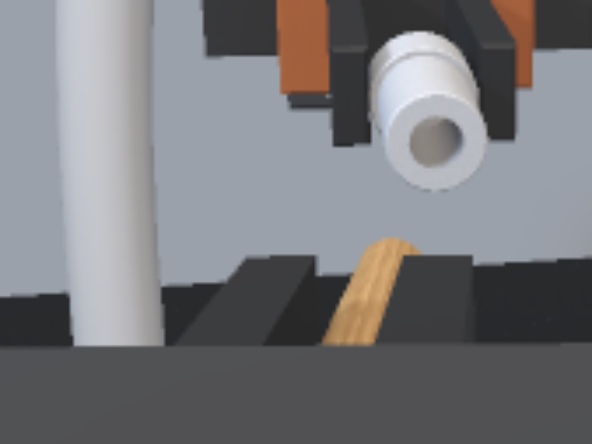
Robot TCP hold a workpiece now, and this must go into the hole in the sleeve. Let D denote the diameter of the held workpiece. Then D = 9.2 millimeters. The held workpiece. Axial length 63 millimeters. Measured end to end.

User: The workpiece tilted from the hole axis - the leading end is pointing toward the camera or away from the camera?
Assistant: away
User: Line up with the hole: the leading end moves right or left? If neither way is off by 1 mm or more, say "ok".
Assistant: right
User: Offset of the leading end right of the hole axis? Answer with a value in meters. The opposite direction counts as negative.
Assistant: -0.0107
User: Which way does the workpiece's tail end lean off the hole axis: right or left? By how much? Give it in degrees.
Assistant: 6° left
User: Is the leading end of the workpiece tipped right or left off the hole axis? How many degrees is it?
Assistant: 6° right
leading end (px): [392, 271]
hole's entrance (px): [436, 142]
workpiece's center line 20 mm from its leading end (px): [377, 312]
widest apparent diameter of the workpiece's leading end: 69 px
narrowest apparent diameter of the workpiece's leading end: 66 px
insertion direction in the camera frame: [-0.13, -0.35, 0.93]
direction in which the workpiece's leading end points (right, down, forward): [0.01, -0.21, 0.98]
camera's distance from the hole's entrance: 23.4 cm
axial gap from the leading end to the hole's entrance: 0.0568 m
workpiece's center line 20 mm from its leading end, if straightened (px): [401, 335]
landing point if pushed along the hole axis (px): [373, 145]
